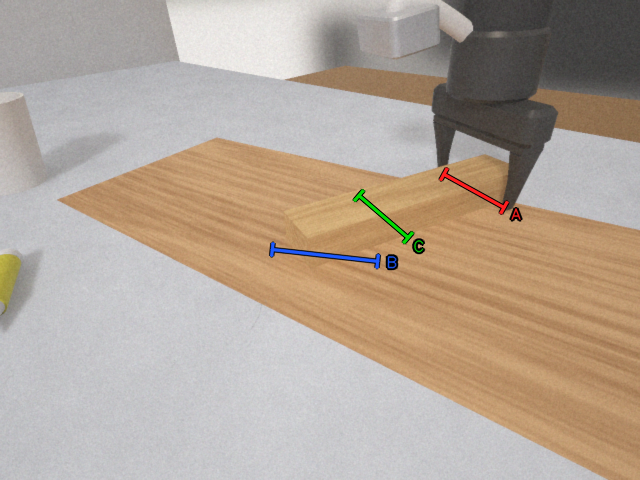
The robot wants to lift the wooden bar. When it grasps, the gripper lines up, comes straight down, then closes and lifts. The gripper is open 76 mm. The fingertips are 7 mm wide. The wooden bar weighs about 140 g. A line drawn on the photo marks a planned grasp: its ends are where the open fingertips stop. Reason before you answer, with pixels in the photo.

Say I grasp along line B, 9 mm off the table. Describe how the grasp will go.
Open fingertips: [272, 249] and [377, 261]
Way in: clear.
The fingers overlap it by 17 mm from their tips.
They meet a corner or a slope.
That's too steep for friction to hold.
Answer: It slips out as the fingers close.
